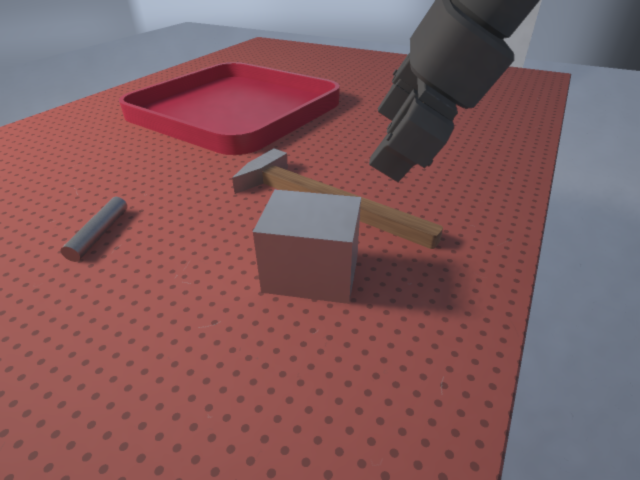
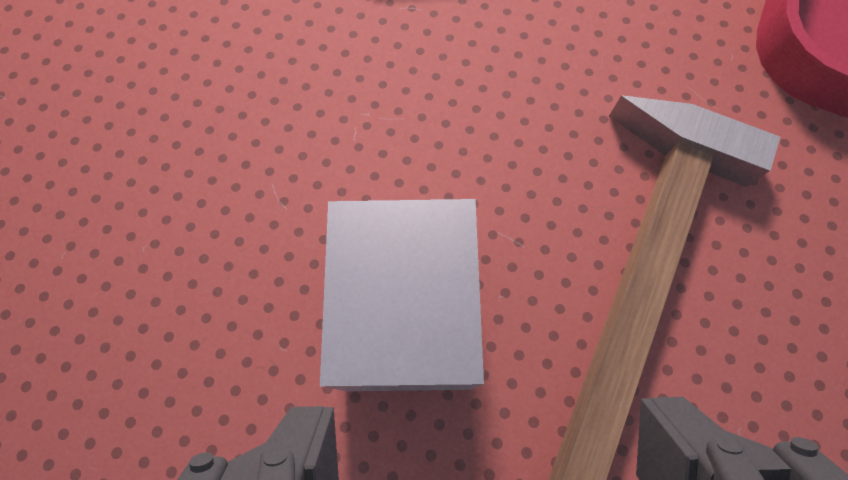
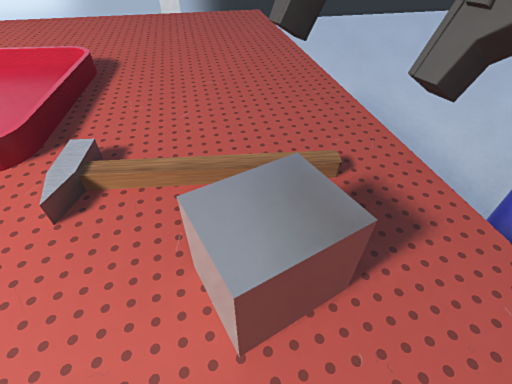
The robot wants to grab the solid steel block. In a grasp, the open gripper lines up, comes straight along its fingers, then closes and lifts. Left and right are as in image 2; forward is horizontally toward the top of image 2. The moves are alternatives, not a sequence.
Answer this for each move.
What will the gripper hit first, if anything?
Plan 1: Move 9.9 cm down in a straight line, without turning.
The hammer
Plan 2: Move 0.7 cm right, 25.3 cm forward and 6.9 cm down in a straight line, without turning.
Nothing
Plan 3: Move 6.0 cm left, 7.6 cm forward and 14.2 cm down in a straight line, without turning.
The solid steel block
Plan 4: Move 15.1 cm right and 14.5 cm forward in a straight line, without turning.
Nothing
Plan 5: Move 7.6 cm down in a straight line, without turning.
Nothing
